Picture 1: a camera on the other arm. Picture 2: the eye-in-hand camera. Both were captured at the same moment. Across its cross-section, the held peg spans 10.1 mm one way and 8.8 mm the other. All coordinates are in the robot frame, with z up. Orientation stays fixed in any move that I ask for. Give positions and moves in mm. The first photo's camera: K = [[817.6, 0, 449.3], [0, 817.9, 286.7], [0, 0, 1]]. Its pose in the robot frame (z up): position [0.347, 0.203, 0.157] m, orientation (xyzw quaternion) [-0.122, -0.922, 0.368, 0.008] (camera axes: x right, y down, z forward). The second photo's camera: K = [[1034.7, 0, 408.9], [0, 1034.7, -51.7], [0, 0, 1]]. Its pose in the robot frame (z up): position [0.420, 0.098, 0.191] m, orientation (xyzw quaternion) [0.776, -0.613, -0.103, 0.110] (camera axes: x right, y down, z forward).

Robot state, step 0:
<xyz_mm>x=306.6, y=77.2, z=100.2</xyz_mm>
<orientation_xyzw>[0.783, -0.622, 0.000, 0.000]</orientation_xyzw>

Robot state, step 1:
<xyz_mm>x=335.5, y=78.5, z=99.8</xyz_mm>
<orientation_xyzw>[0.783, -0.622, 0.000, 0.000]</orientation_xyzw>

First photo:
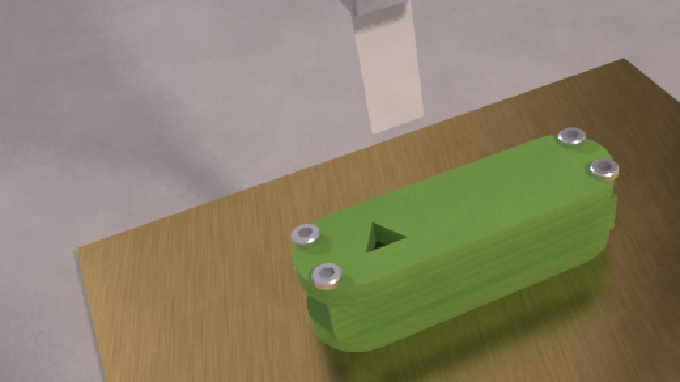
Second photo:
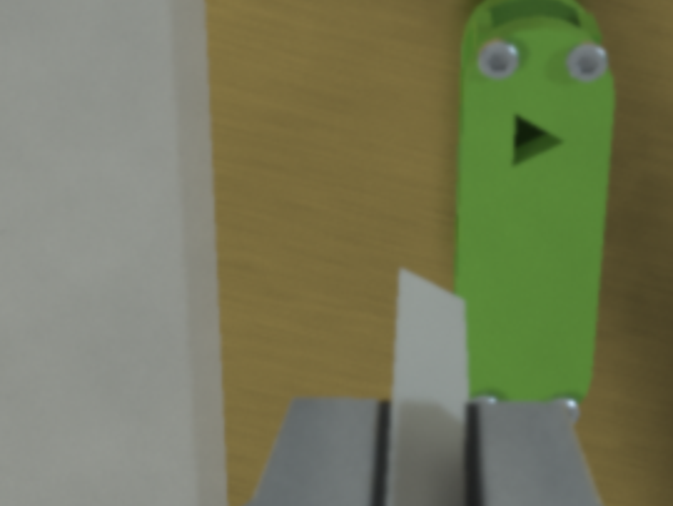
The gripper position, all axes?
x=335.5, y=78.5, z=99.8
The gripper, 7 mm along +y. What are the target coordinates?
x=335.5, y=85.5, z=99.8
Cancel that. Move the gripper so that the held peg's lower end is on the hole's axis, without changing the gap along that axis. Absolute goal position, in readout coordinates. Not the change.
x=340.3, y=60.4, z=99.8
